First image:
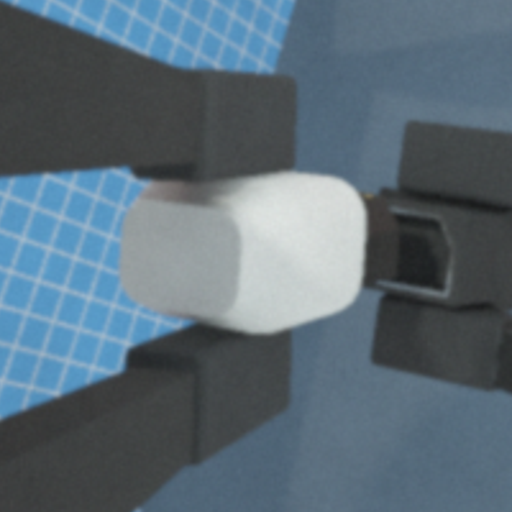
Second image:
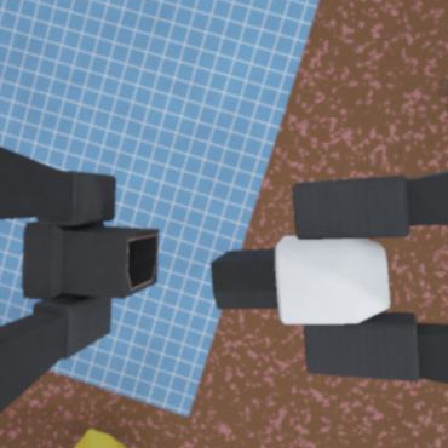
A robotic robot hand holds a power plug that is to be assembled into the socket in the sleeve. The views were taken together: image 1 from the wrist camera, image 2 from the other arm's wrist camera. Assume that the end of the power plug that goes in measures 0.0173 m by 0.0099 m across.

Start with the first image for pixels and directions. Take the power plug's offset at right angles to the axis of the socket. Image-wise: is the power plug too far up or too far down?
Too far up
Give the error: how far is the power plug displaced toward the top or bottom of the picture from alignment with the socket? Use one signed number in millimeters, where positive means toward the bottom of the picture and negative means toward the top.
-2 mm
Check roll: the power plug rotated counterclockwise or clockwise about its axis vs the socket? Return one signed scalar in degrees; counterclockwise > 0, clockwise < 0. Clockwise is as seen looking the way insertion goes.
2
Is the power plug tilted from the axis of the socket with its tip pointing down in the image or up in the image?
Up
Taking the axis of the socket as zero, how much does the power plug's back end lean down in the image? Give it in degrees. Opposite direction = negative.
6
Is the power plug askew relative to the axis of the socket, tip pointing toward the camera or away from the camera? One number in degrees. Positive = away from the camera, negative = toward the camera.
-1
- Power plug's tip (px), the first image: (339, 228)
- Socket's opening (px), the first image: (395, 247)
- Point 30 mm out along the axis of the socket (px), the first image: (283, 247)
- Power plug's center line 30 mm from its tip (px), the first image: (193, 255)
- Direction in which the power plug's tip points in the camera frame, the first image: [0.40, 0.02, 0.91]
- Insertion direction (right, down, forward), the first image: [0.39, 0.12, 0.91]
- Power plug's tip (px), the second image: (221, 279)
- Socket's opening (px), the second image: (142, 260)
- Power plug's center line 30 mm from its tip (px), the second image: (371, 274)
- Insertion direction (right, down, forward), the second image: [-0.96, -0.03, 0.27]
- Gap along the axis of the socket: 18 mm
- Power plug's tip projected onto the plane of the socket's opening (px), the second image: (141, 272)
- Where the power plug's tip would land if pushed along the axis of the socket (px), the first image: (400, 230)
